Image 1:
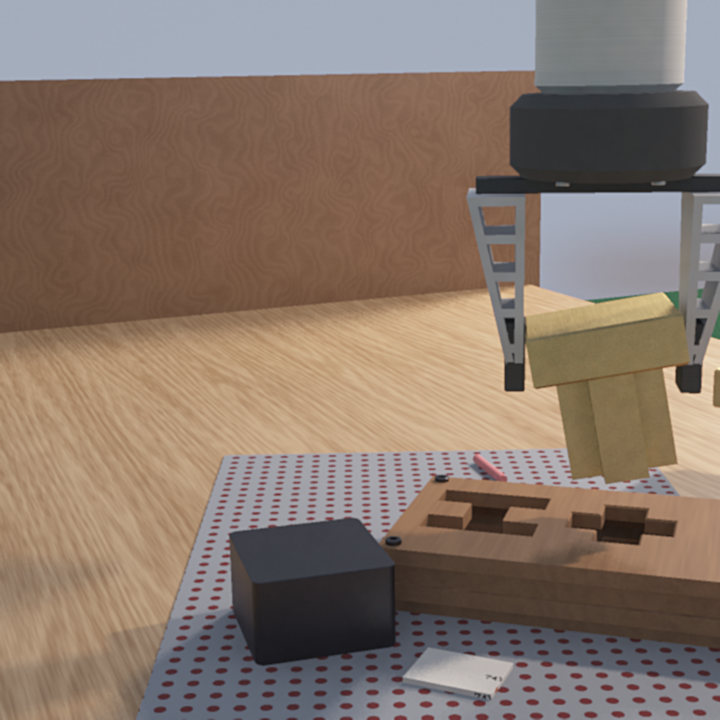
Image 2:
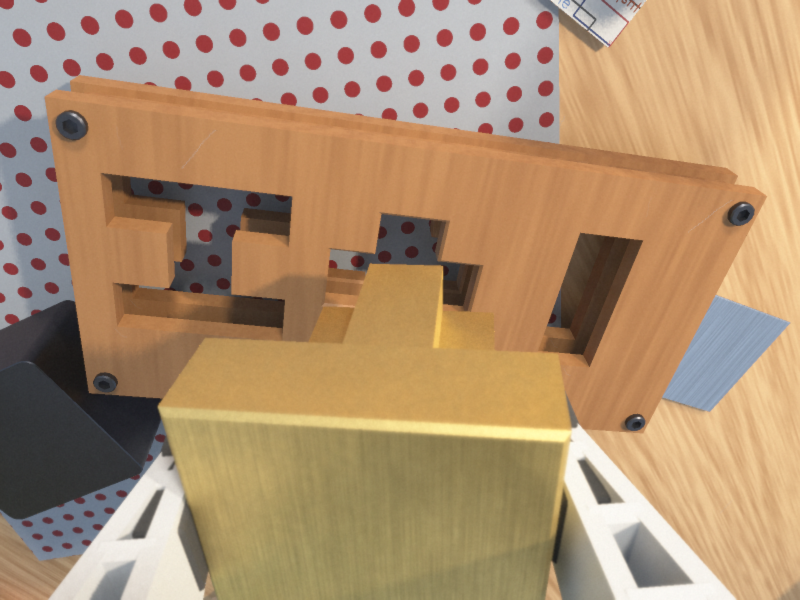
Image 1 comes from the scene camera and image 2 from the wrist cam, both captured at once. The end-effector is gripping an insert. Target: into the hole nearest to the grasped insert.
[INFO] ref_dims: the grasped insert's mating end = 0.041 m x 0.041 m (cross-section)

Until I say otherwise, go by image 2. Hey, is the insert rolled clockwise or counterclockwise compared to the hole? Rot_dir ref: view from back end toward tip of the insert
counterclockwise
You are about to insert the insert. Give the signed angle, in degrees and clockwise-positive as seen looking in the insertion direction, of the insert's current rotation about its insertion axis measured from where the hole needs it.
-11°
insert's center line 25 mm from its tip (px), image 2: (395,405)
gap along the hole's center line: 24.3 mm
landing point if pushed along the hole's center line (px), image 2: (401,286)
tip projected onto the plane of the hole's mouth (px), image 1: (621,524)
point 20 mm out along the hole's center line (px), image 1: (622,476)
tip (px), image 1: (622,466)
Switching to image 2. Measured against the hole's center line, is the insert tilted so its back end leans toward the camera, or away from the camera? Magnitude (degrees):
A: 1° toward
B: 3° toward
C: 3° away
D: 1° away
B
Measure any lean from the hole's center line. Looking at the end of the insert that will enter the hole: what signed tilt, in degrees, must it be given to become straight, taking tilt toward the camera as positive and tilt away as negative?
3°
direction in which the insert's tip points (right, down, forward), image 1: [0.19, 0.97, 0.16]
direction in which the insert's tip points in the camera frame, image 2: [0.12, -0.51, 0.85]
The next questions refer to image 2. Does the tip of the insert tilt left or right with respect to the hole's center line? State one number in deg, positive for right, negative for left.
10
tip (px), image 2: (408,338)
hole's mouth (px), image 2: (401,286)
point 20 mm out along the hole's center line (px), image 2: (406,327)
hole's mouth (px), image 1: (621,524)
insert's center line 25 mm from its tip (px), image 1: (612,405)
